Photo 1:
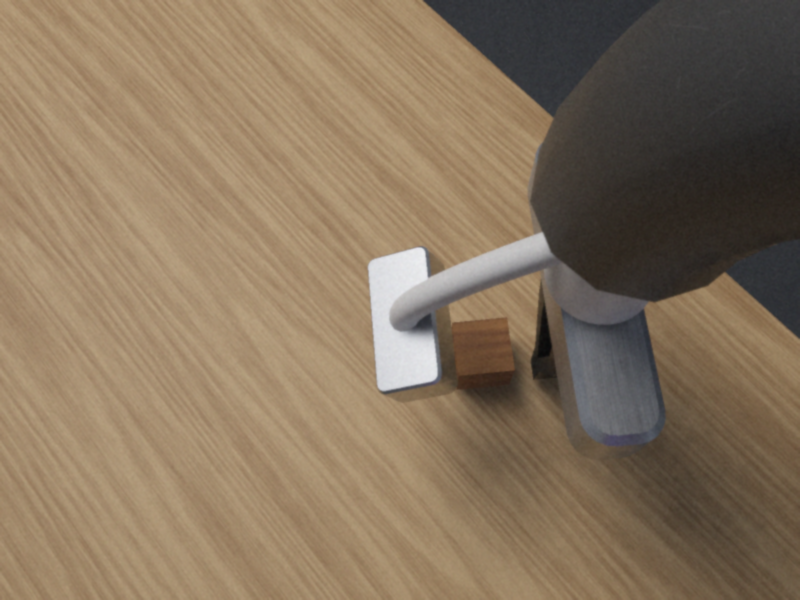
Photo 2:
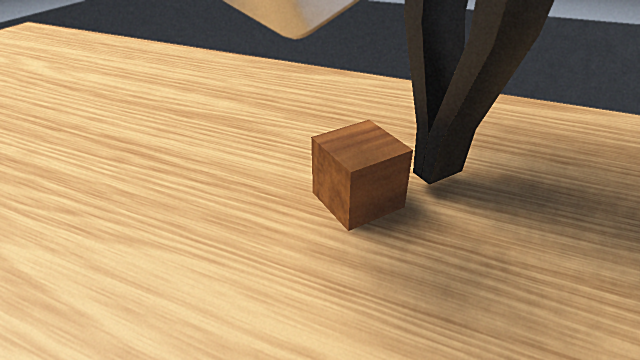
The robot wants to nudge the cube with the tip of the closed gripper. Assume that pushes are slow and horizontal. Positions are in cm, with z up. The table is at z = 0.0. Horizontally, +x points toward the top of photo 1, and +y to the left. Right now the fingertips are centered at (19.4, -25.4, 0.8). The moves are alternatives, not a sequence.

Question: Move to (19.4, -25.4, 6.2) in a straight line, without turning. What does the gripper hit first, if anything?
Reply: Nothing

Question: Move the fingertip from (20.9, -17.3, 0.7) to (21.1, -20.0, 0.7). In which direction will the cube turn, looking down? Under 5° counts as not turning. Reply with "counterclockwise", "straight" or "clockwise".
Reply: clockwise

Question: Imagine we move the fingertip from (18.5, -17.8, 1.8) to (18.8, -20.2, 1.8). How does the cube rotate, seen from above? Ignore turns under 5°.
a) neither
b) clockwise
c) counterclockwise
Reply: c

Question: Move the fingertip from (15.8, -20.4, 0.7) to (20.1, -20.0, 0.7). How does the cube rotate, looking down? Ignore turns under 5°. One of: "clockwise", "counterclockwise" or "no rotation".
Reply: clockwise

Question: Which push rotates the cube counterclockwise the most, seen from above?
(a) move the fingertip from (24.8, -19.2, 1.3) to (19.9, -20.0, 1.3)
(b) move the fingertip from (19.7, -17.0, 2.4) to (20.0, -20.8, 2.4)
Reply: (a)

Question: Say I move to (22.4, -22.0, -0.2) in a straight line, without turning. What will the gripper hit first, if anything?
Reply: The cube

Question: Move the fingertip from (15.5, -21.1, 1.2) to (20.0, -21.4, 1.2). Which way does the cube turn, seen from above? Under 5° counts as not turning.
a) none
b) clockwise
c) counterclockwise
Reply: a

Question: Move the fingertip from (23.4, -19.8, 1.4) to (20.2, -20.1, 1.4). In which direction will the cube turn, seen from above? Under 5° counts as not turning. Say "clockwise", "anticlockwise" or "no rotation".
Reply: anticlockwise

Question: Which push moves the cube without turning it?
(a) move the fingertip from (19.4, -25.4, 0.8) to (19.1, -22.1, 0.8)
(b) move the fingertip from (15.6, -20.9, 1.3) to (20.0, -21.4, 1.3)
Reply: (b)

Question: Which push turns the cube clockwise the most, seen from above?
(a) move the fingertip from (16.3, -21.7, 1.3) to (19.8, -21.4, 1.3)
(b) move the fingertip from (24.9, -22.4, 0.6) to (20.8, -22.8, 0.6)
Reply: (b)

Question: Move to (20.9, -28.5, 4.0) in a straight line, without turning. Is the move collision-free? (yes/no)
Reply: yes

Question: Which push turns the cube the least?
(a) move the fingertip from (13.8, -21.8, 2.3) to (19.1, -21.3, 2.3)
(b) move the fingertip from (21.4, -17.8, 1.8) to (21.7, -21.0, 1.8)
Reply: (a)
